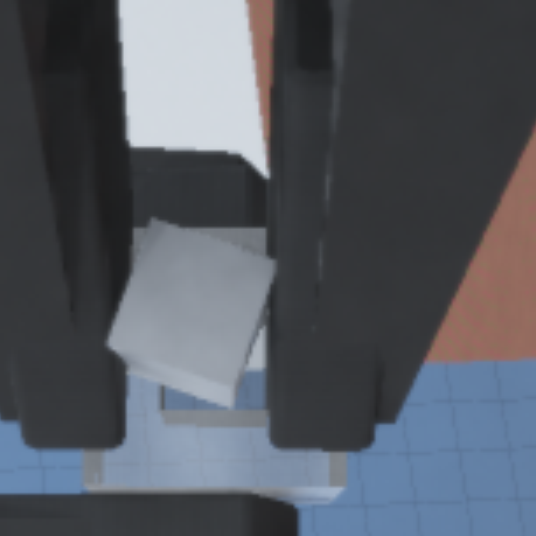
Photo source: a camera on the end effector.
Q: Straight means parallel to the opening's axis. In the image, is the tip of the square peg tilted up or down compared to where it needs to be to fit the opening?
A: up
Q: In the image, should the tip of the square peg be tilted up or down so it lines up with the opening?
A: down
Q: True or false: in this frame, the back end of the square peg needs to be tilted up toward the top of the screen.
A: True
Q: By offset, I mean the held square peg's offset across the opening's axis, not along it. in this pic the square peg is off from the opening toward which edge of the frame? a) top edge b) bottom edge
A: b
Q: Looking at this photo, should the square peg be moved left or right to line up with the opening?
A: It should be moved right.
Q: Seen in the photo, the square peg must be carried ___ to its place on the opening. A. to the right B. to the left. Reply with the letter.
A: A
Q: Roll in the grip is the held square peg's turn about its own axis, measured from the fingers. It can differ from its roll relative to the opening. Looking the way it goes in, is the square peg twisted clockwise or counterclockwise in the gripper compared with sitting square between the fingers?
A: It's twisted clockwise in the gripper.
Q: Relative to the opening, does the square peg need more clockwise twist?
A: No.
